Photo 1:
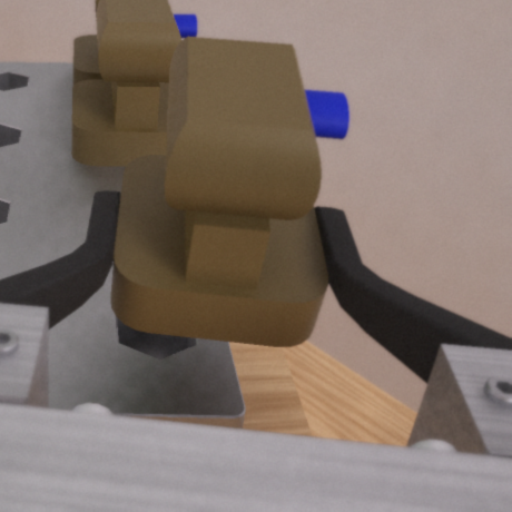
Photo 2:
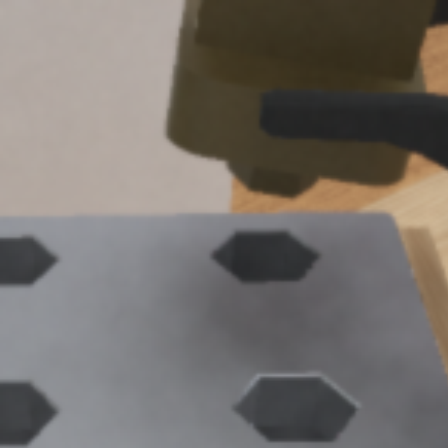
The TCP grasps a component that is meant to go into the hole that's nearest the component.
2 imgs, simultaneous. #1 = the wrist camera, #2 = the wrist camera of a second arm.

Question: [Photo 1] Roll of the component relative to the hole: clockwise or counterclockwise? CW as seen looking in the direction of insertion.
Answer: clockwise
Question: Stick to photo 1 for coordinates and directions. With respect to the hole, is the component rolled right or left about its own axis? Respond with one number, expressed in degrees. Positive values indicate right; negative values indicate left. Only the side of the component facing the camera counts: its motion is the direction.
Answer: -6.5
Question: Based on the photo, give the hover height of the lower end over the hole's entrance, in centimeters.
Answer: 0.87 cm
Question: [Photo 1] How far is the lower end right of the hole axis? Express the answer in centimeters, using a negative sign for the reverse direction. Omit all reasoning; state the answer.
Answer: 0.87
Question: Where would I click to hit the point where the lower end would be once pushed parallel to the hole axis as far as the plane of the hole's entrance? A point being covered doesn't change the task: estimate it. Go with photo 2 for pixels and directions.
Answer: [266, 228]
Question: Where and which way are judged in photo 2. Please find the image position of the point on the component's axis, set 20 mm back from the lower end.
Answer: [302, 47]
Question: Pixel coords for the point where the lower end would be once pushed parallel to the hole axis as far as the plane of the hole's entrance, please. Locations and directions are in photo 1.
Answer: [199, 331]
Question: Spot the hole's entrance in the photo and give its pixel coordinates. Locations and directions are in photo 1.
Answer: [155, 327]
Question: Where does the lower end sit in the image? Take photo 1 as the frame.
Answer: [203, 297]
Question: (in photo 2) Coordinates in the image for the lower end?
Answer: [271, 177]
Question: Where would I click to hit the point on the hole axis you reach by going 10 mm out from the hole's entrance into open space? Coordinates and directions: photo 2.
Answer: [272, 196]
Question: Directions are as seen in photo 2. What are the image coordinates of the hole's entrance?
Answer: [265, 255]
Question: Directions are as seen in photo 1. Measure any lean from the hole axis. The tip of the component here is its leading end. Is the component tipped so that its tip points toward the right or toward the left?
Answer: Its tip points toward the left.
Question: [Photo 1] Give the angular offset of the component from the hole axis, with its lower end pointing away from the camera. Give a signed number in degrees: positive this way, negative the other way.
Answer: 7.5
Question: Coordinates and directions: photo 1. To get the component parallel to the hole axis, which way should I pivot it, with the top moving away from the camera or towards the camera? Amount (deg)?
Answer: away, 7.5°
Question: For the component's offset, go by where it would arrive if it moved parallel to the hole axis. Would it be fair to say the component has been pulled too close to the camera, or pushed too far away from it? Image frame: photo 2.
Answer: pushed
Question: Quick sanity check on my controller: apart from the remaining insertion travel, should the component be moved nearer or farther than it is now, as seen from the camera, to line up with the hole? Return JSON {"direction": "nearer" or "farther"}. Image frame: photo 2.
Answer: {"direction": "nearer"}
